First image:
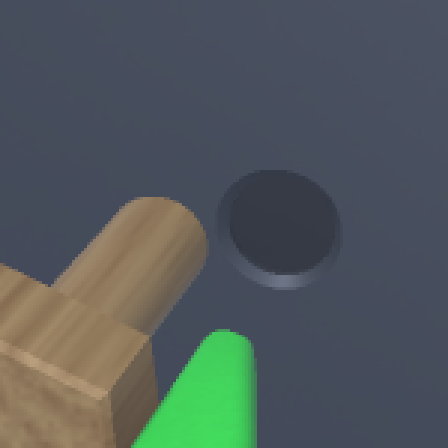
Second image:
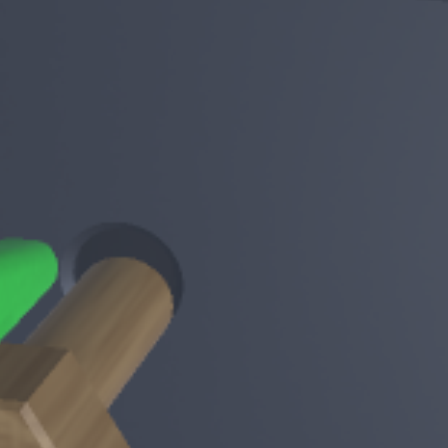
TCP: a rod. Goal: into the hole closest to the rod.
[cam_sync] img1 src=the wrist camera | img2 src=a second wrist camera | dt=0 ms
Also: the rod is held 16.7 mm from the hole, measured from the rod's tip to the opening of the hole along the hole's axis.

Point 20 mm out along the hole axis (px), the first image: (221, 312)
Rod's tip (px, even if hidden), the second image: (128, 297)
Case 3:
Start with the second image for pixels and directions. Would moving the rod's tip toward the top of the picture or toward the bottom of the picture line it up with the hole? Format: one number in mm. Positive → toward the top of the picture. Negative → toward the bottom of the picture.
-4
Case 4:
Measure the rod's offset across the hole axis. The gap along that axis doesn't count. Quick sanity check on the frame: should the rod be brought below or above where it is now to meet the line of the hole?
Below
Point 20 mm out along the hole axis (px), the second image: (54, 361)
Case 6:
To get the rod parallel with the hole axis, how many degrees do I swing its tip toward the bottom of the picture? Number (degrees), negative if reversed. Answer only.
0
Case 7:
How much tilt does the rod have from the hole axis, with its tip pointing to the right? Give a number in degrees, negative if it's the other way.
0
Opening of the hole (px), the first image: (279, 229)
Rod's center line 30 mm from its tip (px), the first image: (39, 386)
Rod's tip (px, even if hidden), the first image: (162, 238)
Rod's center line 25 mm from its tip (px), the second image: (34, 414)
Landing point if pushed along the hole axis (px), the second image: (179, 234)
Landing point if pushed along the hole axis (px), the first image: (215, 174)
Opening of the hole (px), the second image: (121, 280)
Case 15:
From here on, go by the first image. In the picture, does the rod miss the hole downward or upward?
It misses upward in the picture.
